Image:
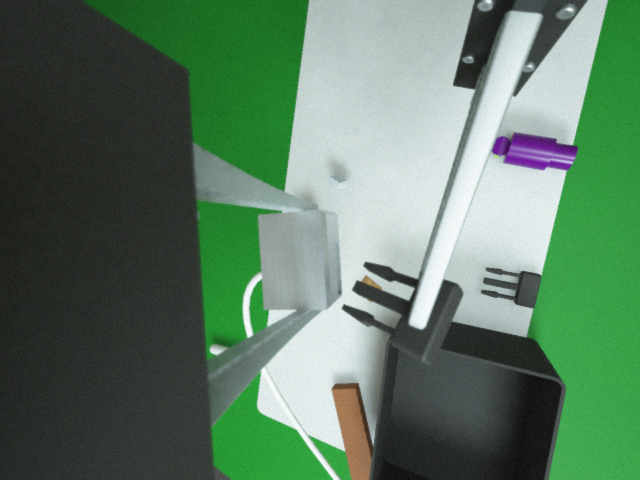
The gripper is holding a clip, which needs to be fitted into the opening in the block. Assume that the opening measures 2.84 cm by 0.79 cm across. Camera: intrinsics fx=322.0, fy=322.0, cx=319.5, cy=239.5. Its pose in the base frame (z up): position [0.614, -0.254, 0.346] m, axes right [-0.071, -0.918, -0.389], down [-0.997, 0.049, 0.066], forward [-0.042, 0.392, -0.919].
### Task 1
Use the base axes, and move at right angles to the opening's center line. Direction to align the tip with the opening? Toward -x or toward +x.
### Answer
+x
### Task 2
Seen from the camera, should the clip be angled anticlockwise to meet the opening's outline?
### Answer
Yes
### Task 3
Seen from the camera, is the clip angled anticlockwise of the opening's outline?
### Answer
No
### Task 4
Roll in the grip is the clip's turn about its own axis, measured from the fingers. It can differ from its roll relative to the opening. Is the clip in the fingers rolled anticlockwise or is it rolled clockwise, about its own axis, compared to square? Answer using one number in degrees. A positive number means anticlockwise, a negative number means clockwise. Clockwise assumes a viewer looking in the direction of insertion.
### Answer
-22
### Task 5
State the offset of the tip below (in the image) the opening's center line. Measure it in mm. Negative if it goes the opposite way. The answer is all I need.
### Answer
+10.1
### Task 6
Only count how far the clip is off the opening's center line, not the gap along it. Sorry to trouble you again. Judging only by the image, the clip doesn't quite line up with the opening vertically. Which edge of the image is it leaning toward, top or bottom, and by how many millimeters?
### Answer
Bottom, 10.1 mm
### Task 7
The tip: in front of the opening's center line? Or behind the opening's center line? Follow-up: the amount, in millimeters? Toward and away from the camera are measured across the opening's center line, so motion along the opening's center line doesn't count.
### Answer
Can't tell exactly from this view: probably between 18.0 mm in front and 8.0 mm in front. I'd look again from closer, or from another side.
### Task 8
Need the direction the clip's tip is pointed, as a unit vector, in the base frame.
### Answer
[0.23, 0.88, -0.42]
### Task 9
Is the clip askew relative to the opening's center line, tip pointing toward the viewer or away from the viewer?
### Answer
away
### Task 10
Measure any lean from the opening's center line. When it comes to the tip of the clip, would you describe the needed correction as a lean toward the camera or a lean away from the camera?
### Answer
Toward
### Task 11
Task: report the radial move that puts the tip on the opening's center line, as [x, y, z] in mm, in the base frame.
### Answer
[7.3, 2.1, -17.9]
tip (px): (357, 287)
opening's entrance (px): (338, 267)
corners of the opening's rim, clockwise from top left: (335, 240), (338, 240), (341, 292), (338, 295)
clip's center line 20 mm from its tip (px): (392, 302)
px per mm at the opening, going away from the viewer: 0.4
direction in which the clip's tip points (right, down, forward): [-0.66, -0.21, 0.72]
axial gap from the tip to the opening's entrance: 12.7 mm
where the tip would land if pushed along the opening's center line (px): (330, 287)
